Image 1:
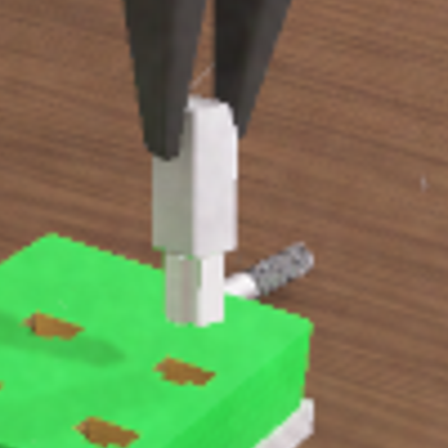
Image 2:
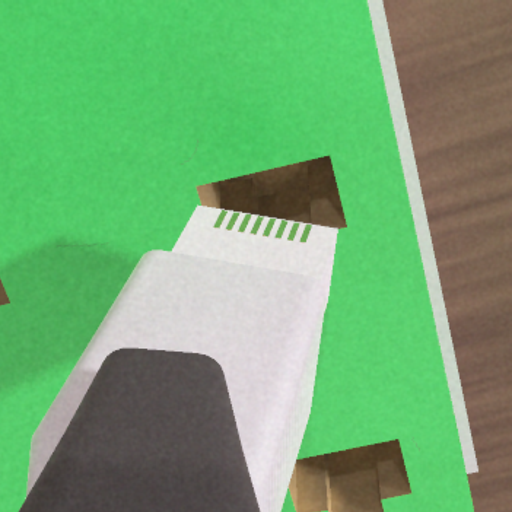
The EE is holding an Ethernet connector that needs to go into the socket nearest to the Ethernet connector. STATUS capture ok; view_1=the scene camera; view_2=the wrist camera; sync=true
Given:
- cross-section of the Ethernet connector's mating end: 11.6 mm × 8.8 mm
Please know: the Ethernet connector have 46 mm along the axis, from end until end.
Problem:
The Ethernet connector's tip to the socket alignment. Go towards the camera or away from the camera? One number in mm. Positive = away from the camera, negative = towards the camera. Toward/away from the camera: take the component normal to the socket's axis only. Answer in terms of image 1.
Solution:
-1.9

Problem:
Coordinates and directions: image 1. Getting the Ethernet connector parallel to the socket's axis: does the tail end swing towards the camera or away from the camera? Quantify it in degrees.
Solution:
Towards, 10°

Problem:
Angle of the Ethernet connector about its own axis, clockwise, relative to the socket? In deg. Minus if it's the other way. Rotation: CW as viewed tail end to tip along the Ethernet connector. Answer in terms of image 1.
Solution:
+20

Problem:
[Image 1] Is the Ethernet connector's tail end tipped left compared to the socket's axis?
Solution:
Yes

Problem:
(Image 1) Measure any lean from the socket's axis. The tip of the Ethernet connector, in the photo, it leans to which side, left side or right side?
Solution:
right

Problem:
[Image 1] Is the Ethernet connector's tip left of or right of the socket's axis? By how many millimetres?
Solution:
Right, 0.6 mm
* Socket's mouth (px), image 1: (184, 371)
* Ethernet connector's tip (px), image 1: (193, 317)
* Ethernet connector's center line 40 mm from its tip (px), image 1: (194, 130)
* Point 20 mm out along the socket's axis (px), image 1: (193, 286)
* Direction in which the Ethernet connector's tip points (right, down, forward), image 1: [-0.02, 0.96, 0.28]
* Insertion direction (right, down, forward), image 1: [-0.11, 0.89, 0.44]
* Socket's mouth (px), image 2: (272, 206)
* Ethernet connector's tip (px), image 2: (264, 252)
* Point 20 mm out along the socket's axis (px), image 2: (274, 322)
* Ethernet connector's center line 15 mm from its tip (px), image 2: (227, 336)
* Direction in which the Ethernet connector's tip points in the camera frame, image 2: [0.17, -0.52, 0.84]
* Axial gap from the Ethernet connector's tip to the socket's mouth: 11.9 mm
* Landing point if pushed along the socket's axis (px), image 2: (263, 188)
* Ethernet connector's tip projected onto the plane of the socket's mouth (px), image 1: (187, 367)
